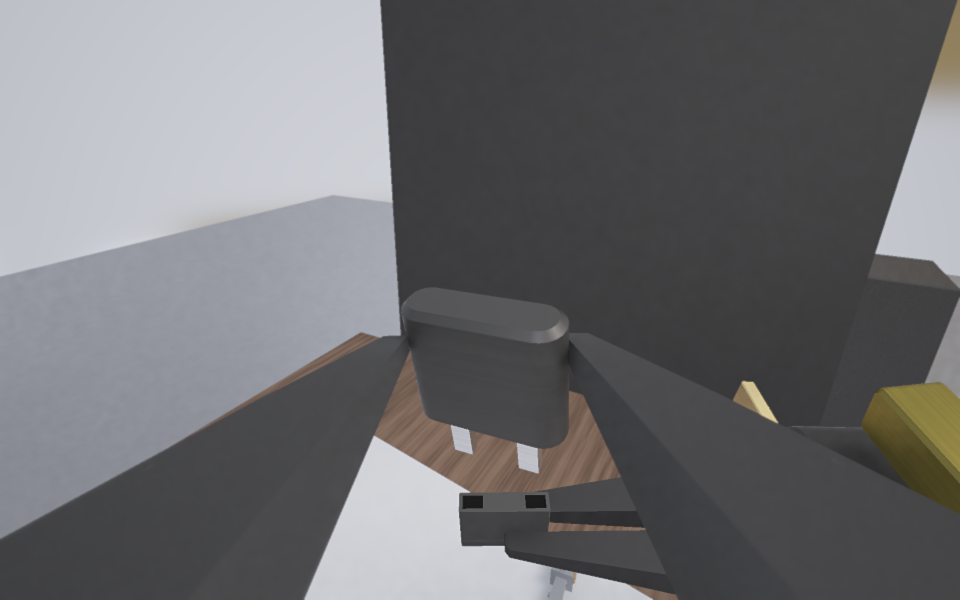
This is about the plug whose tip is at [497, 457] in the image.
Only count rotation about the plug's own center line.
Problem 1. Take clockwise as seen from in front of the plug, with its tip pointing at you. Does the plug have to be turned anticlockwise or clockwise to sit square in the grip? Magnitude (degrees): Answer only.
Clockwise, 23°
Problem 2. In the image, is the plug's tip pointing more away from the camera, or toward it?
Away
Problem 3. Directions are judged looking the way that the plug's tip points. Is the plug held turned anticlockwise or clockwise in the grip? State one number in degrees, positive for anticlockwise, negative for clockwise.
-23
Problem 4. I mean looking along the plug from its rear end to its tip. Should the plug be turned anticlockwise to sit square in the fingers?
Yes
